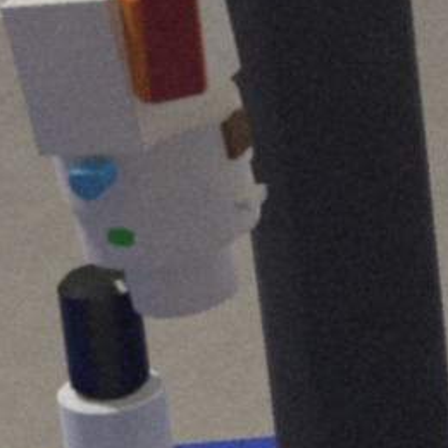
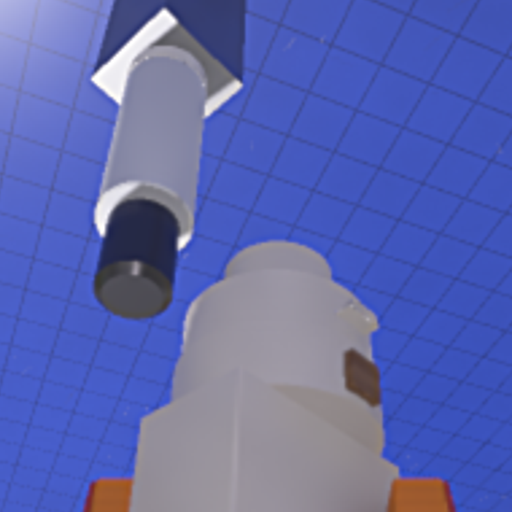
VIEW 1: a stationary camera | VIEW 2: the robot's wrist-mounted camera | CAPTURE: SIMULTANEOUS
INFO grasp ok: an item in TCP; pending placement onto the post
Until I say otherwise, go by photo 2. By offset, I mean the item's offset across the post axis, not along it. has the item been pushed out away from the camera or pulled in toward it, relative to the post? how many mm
pulled in toward the camera, 13 mm
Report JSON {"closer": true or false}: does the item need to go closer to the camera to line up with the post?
{"closer": false}
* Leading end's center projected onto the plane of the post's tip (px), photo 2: (278, 264)
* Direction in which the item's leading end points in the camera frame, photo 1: [0.23, 0.94, 0.26]
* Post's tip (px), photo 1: (96, 274)
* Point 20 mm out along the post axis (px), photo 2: (121, 364)
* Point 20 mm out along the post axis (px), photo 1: (85, 187)
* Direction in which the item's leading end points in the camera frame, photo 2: [0.02, -0.80, 0.60]
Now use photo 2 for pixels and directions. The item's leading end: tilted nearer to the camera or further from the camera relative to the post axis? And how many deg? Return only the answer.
Nearer, 7°
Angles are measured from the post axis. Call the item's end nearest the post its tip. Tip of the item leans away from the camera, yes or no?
No
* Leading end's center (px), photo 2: (278, 278)
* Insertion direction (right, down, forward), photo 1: [0.12, 0.96, 0.25]
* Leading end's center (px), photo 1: (187, 294)
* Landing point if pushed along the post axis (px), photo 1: (189, 313)
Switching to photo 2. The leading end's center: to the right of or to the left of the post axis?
Right
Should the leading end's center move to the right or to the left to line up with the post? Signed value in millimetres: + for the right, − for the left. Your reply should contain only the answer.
-31
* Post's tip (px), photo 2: (132, 297)
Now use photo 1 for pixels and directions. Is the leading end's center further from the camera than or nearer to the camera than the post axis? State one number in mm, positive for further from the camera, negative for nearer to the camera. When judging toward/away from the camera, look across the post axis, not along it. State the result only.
-28
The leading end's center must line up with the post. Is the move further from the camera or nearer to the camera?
Further
